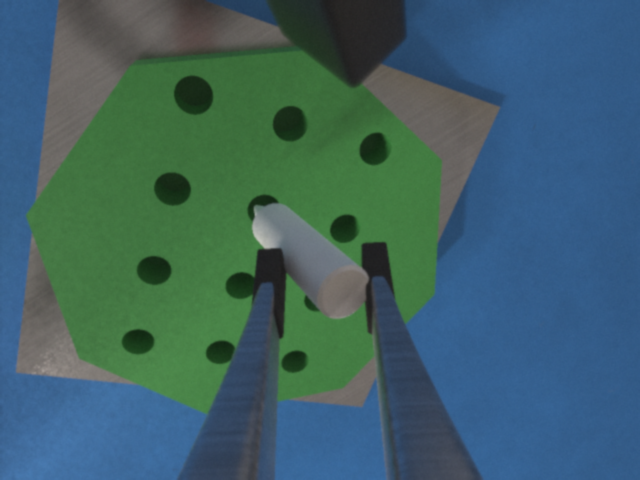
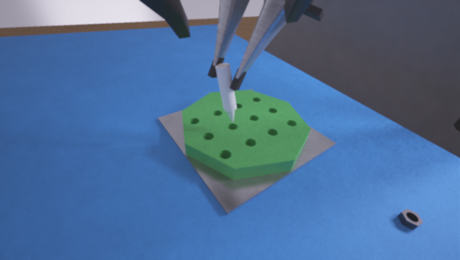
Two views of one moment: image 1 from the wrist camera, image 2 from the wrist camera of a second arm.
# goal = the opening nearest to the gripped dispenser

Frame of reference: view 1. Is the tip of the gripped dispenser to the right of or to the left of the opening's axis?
Left

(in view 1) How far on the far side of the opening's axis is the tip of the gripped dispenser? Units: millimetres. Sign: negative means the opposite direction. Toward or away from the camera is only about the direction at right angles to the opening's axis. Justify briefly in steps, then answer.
View 1: tip at (256, 207), opening at (264, 210)
View 2: tip at (232, 121), opening at (232, 126)
Let g be the gap along the axis, d the offset away from view 1's camera, and s the offset to the right in view 1
s ≈ -2.8 mm
In view 1 it looks -1.7 mm out along the axis: 0.39 g + 0.92 d + 0.02 s = -1.7
In view 2 it looks 6.4 mm out along the axis: 0.79 g + 0.57 d + 0.22 s = 6.4
Solving: g = 14.7 mm, d = -8.0 mm
Answer: -8.0

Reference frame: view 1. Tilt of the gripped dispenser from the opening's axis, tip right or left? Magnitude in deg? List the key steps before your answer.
Tip at (256, 207)
50 mm back along its center line: (309, 258)
If it were straight, that would be at (272, 269)
The difference has a component of 38.5 px right
At about 3.24 px/mm, that's 38.5 / 3.24 = 11.9 mm
Its tail end leans asin(11.9 / 50) = 14° that way, so its tip points left
Answer: 14° left
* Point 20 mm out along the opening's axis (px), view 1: (269, 229)
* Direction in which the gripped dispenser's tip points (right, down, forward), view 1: [-0.44, -0.37, 0.82]
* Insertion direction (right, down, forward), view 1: [-0.21, -0.43, 0.88]
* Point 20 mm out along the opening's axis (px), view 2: (233, 114)
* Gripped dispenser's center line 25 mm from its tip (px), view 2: (229, 104)
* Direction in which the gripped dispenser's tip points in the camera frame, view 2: [0.16, 0.84, 0.52]
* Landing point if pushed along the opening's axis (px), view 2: (232, 130)
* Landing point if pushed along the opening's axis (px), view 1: (253, 195)

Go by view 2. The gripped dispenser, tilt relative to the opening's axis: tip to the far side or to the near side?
Near side

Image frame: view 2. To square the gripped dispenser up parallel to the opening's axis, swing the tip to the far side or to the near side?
Far side

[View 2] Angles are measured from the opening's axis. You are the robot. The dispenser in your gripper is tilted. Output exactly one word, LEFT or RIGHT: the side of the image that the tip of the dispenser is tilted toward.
RIGHT

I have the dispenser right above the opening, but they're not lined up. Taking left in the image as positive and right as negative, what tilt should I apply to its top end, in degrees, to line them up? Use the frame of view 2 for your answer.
-12°
